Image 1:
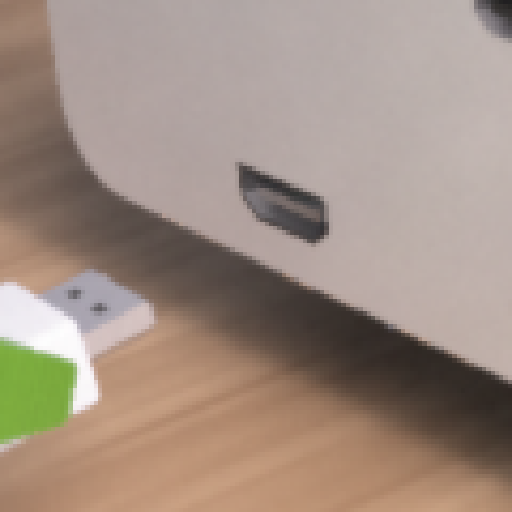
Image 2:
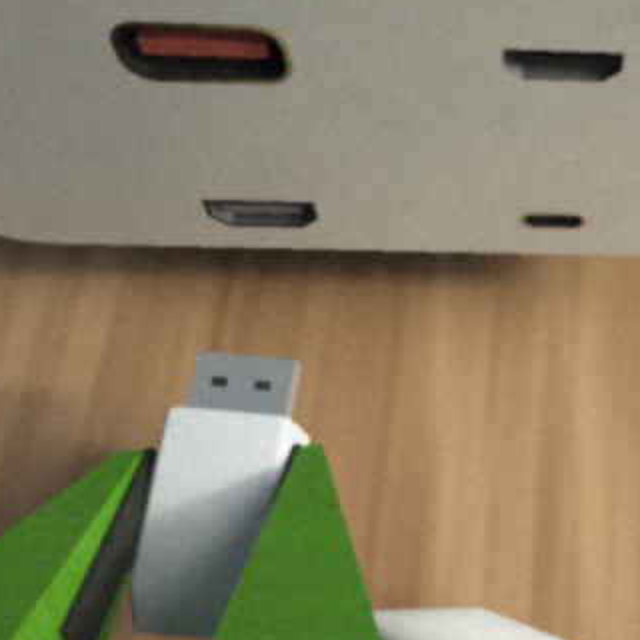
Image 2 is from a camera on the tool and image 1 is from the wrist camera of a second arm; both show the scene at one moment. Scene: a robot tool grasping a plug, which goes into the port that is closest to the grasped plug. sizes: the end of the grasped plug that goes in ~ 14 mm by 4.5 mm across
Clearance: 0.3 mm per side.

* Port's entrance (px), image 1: (283, 206)
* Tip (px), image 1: (126, 302)
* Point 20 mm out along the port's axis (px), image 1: (138, 265)
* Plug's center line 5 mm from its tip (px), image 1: (87, 322)
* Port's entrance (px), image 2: (262, 214)
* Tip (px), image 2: (252, 360)
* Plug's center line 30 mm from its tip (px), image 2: (210, 570)
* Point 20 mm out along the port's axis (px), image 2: (247, 333)
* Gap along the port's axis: 22.3 mm
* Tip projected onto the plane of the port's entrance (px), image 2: (268, 227)
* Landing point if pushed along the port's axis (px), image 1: (287, 234)
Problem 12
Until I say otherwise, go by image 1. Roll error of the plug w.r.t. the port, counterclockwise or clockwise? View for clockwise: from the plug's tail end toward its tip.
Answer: Counterclockwise
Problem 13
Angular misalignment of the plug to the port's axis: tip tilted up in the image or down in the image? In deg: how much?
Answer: Up, 4 degrees
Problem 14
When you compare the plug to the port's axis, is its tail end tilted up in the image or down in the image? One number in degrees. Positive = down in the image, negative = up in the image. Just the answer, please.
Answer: +4
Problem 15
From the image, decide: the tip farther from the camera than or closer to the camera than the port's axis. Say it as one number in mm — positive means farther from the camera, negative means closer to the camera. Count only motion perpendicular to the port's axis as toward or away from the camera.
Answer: +1.5
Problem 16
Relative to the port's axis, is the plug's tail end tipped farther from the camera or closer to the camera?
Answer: Farther
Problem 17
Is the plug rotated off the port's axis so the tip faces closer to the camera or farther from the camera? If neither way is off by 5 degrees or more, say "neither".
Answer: Closer
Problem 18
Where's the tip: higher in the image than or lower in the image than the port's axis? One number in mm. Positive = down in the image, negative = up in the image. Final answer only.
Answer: +3.1
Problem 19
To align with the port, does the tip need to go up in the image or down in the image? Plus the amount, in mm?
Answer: Up, 3.1 mm
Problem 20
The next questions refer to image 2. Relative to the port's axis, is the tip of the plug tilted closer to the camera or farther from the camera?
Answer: Closer
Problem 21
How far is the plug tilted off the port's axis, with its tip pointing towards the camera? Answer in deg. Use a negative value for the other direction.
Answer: +10
